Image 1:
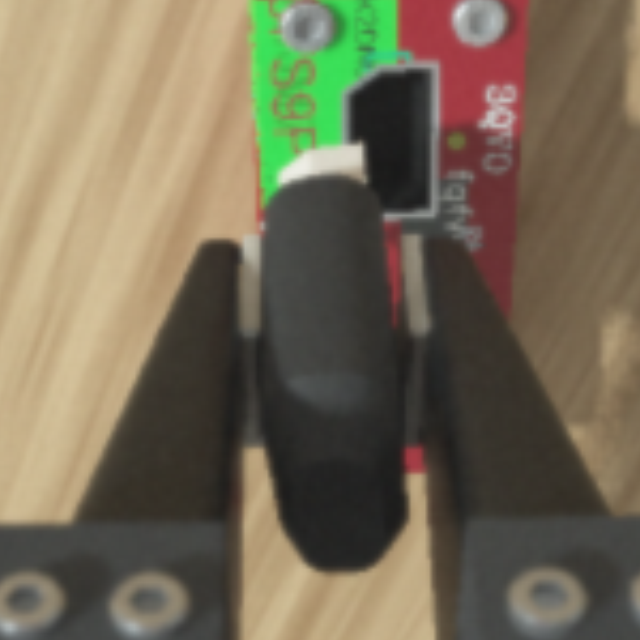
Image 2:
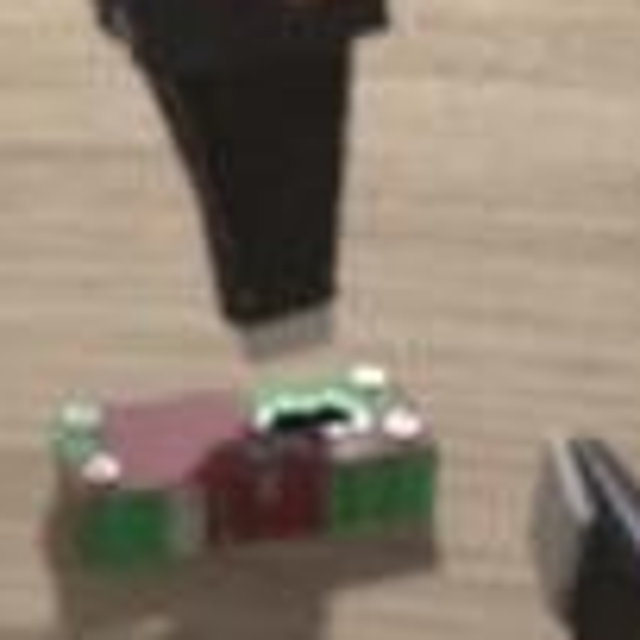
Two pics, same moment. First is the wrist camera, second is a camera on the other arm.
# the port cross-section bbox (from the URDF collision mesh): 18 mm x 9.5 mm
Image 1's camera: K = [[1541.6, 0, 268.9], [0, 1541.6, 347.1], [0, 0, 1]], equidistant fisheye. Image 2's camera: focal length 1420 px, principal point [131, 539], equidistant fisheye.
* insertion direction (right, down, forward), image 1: [-0.06, -0.55, 0.83]
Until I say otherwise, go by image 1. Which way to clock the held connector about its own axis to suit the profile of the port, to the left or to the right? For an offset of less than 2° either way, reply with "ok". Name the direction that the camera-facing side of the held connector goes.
right
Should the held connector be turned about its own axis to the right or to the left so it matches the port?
right
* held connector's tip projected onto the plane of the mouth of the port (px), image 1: [318, 166]
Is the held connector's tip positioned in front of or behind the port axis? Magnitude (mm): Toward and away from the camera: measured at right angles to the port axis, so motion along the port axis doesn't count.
behind, 0.7 mm
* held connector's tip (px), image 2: [286, 346]
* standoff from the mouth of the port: 11.5 mm
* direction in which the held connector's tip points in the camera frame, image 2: [0.20, 0.82, 0.54]
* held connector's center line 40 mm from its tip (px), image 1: [337, 488]
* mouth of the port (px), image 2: [310, 417]
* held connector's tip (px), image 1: [328, 214]
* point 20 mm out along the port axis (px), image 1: [416, 229]
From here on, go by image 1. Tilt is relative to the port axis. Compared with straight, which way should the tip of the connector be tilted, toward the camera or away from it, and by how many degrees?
Away from the camera, 7°
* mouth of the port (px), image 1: [390, 143]
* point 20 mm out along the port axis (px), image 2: [312, 323]
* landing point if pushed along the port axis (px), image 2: [286, 398]
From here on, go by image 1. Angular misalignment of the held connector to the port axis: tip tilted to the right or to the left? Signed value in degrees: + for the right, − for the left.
6
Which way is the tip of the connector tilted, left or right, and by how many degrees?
Right, 6 degrees
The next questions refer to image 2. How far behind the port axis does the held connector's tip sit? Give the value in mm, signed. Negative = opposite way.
7.0
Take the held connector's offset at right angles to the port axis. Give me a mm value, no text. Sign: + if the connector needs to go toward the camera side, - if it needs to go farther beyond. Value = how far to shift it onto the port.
7.0
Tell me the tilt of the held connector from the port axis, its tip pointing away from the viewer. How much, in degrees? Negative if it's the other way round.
-2
